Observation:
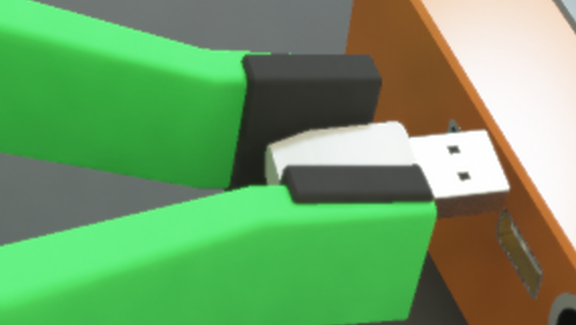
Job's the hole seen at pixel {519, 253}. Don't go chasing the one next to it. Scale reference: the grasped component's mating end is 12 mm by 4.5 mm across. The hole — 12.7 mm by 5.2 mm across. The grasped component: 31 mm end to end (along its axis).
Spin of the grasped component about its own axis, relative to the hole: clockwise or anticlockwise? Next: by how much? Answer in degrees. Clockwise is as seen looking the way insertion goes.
1 degree anticlockwise
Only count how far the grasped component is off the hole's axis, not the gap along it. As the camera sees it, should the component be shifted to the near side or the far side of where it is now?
the far side
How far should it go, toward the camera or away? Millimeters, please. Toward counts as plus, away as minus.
-4.7 mm
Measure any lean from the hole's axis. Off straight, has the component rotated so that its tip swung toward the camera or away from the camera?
Toward the camera
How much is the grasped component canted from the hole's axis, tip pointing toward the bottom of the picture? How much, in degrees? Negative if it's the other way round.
6
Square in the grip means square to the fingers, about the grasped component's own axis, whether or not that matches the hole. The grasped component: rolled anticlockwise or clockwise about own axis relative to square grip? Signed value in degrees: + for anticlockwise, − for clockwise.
-7
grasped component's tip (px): (495, 170)
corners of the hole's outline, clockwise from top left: (504, 209), (541, 272), (534, 297), (497, 234)
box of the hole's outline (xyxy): [497, 209, 541, 297]
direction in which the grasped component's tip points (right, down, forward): [0.98, -0.13, 0.15]
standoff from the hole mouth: 3.3 mm
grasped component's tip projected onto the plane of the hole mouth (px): (516, 166)
